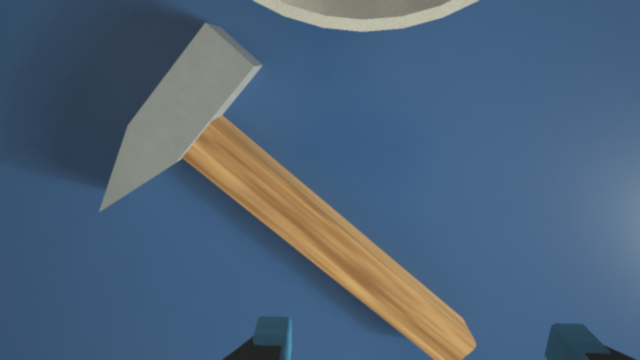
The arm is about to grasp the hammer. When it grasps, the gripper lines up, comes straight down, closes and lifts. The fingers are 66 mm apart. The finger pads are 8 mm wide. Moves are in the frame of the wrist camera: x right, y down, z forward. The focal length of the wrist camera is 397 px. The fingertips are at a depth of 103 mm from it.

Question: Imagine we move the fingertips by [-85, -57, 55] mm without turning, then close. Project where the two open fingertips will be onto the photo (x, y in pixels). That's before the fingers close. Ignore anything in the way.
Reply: [86, 136] and [252, 140]

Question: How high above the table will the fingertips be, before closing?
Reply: 22 mm

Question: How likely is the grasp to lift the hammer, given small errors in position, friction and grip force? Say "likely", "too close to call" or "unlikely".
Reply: too close to call

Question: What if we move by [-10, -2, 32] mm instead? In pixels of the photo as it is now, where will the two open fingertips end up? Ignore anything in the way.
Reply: [270, 292] and [465, 296]

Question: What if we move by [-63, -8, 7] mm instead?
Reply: [65, 293] and [305, 299]

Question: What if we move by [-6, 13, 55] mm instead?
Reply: [286, 312] and [453, 316]

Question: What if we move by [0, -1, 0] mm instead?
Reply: [291, 329] and [546, 335]

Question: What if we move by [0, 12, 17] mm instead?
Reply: [295, 349] and [514, 354]

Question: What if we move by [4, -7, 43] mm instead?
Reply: [312, 268] and [491, 272]

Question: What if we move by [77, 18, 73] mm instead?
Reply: [476, 309] and [625, 313]
